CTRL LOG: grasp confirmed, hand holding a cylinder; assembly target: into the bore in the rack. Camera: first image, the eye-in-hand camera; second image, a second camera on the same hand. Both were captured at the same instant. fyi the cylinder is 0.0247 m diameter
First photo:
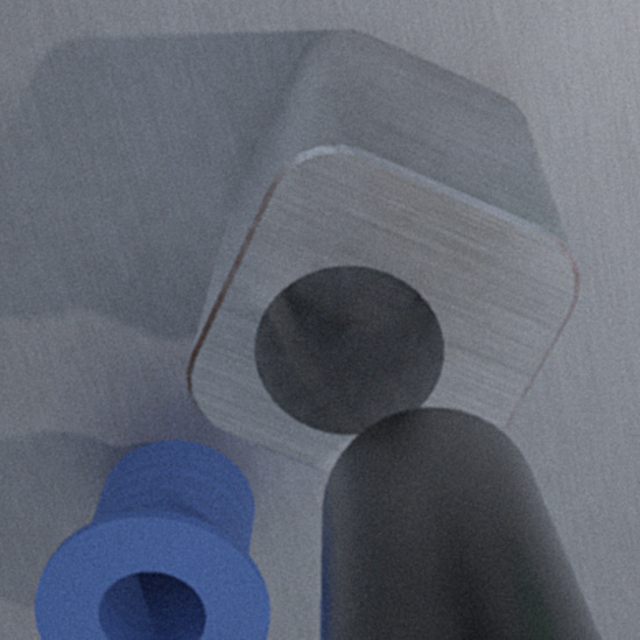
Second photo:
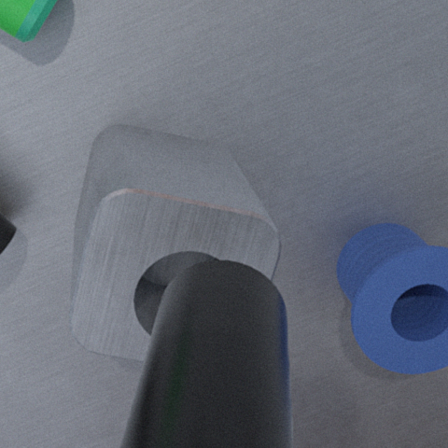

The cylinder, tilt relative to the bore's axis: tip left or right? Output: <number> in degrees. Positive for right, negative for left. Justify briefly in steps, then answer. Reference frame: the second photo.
Tip at (222, 317)
30 mm back along its center line: (211, 410)
If it were straight, that would be at (253, 409)
The difference has a component of 39.8 px left
At about 6.37 px/mm, that's 39.8 / 6.37 = 6.2 mm
Its tail end leans asin(6.2 / 30) = 12° that way, so its tip points right
Answer: 12

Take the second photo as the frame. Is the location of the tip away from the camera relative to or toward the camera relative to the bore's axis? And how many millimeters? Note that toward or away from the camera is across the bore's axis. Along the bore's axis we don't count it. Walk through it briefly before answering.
The second photo: tip at (222, 317), bore at (187, 300)
The first photo: tip at (430, 511), bore at (349, 352)
Let g be the gap along the axis, d the offset away from the second photo's camera, and s the offset to the right in the second photo
s ≈ 6.1 mm
In the second photo it looks 4.9 mm out along the axis: 0.47 g + 0.88 d - 0.03 s = 4.9
In the first photo it looks 9.9 mm across the axis (right is positive): -0.99 d + 0.11 s = 9.9
Solving: g = 28.3 mm, d = -9.3 mm
Answer: Toward, 9.3 mm

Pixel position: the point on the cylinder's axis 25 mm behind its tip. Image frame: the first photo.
(450, 613)

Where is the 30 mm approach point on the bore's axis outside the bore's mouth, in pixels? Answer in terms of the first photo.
(344, 479)

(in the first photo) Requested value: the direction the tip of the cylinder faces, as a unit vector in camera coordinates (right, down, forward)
[-0.04, -0.15, 0.99]

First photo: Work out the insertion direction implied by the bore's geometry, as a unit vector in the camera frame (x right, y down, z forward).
[-0.01, -0.36, 0.93]

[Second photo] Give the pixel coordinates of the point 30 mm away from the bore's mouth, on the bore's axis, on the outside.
(204, 370)

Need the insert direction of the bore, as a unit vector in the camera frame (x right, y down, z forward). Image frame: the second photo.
[-0.04, -0.33, 0.94]

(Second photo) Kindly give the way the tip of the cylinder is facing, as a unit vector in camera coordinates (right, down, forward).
[0.18, -0.34, 0.92]

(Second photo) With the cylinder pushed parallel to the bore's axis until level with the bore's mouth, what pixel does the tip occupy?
(202, 258)

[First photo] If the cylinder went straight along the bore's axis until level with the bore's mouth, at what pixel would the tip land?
(422, 388)

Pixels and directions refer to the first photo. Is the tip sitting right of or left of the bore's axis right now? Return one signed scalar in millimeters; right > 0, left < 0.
9.6
